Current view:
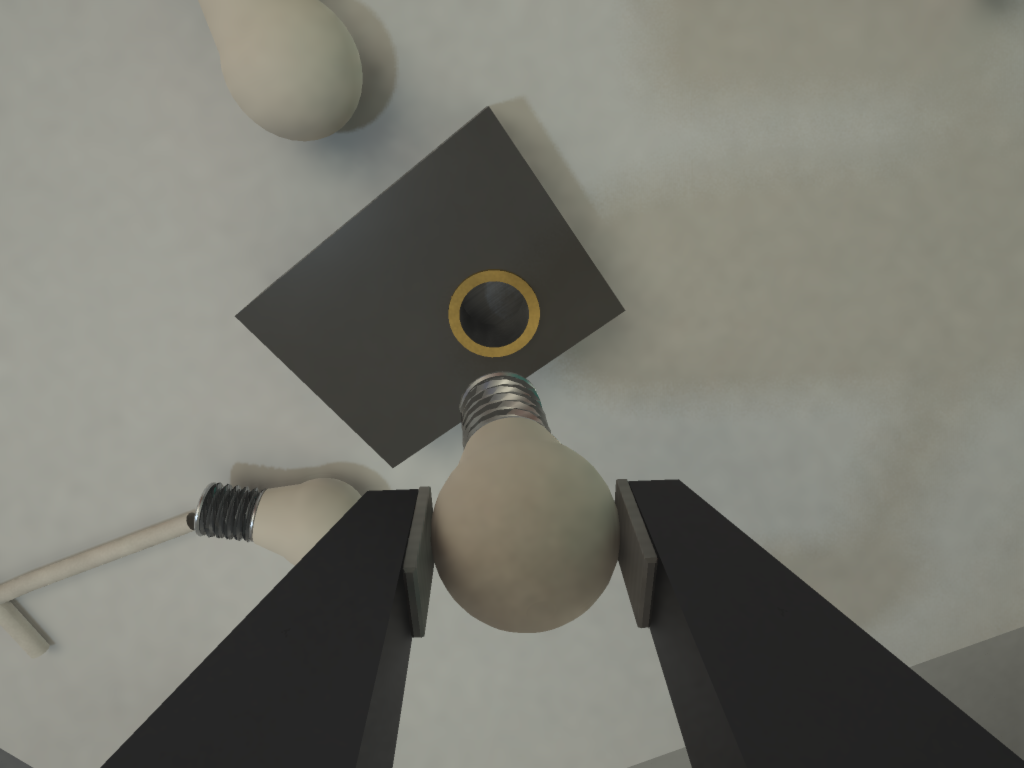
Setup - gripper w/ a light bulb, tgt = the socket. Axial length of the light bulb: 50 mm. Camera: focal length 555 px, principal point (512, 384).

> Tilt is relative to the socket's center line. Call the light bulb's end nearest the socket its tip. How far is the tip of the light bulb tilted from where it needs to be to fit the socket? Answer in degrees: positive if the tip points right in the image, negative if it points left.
-4°

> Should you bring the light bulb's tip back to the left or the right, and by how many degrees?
The right, 4°

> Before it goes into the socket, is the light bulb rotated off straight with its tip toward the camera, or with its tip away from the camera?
It's rotated with its tip toward the camera.

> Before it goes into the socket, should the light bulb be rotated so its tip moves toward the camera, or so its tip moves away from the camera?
It should be rotated so its tip moves away from the camera.

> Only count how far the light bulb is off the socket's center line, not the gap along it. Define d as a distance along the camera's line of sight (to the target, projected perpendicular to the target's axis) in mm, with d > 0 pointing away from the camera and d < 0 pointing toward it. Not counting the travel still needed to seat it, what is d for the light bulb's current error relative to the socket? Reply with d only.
8
